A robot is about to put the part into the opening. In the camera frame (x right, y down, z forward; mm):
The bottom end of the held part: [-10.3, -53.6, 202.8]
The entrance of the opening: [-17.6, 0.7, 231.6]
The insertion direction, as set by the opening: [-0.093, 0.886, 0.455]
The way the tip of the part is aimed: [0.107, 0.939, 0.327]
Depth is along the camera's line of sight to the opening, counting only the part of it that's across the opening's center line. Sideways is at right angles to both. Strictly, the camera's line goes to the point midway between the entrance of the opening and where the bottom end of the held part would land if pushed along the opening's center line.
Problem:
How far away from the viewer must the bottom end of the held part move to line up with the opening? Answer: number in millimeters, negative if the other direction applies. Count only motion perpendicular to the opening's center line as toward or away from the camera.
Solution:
0.8
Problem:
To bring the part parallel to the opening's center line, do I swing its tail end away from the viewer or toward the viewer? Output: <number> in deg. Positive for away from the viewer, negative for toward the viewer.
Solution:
-8
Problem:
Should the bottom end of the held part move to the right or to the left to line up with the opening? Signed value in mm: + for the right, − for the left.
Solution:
-1.5
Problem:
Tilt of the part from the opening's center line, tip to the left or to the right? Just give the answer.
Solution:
right
